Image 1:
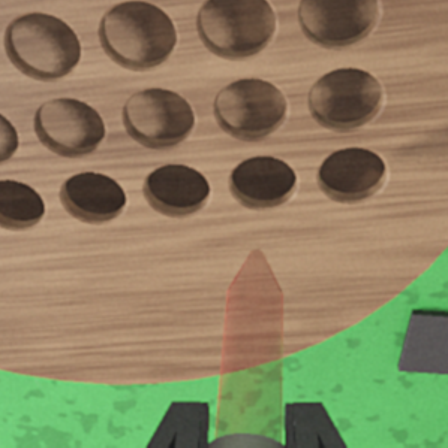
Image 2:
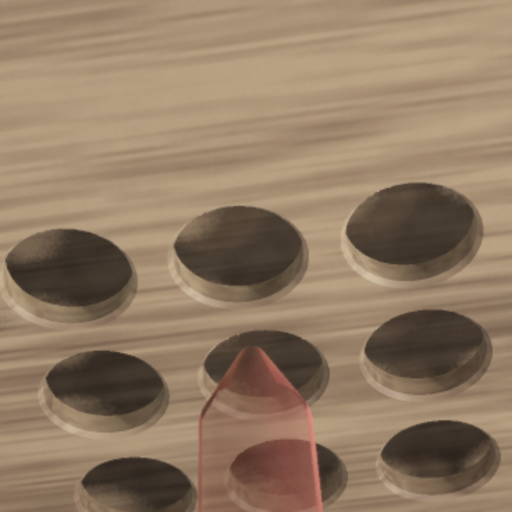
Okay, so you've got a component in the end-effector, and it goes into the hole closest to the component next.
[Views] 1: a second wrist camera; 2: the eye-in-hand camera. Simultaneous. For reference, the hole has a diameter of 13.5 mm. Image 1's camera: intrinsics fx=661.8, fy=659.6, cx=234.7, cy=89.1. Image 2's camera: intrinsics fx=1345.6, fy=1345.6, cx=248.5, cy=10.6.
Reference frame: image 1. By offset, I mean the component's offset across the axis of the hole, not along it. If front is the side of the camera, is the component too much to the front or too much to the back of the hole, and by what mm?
Too much to the back, 3.3 mm.

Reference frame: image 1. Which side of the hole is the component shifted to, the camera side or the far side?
The far side, 3.3 mm.

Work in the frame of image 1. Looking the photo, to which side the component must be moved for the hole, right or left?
Right

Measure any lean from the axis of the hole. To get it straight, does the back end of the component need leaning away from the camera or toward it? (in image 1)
Toward the camera

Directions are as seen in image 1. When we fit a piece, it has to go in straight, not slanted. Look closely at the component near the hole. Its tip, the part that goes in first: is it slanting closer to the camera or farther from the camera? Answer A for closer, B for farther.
A

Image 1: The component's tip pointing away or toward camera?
toward
